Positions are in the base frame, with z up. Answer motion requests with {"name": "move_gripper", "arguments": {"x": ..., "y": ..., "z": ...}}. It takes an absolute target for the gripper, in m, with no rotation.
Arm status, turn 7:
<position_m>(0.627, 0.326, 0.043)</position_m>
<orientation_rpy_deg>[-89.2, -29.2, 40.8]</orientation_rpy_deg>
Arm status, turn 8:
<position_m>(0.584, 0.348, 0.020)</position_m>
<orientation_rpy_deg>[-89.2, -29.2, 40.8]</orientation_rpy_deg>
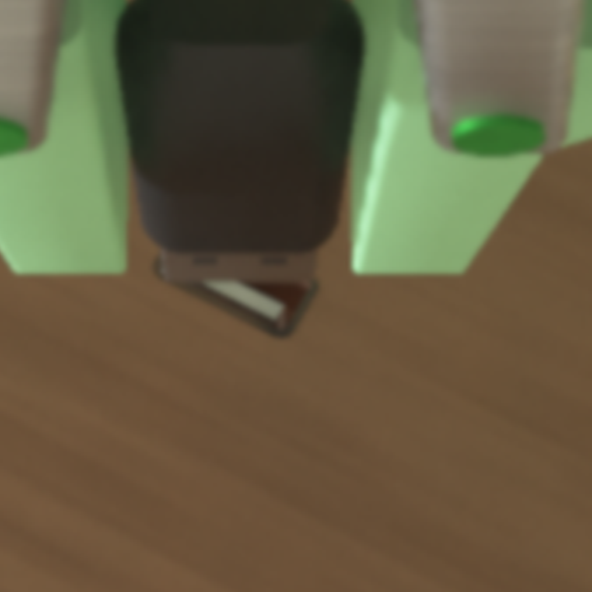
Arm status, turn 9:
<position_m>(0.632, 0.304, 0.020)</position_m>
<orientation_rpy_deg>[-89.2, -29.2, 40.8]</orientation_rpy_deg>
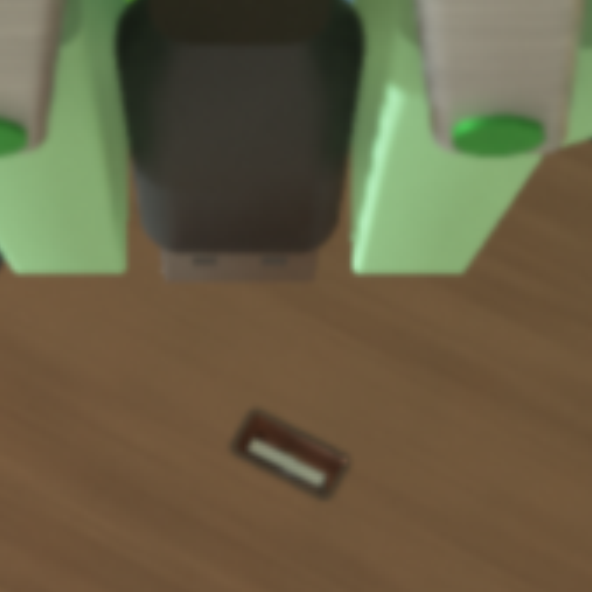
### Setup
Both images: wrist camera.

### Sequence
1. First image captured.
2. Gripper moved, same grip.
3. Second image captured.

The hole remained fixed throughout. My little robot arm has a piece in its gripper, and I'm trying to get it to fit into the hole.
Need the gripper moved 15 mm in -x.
{"name": "move_gripper", "arguments": {"x": 0.617, "y": 0.304, "z": 0.020}}

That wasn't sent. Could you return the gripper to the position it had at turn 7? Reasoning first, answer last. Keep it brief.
Now at (0.632, 0.304, 0.020)
Move by (-0.005, 0.022, 0.023)
x: 0.632 - 0.005 = 0.627
y: 0.304 + 0.022 = 0.326
z: 0.020 + 0.023 = 0.043
So: {"name": "move_gripper", "arguments": {"x": 0.627, "y": 0.326, "z": 0.043}}

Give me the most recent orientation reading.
[-89.2, -29.2, 40.8]
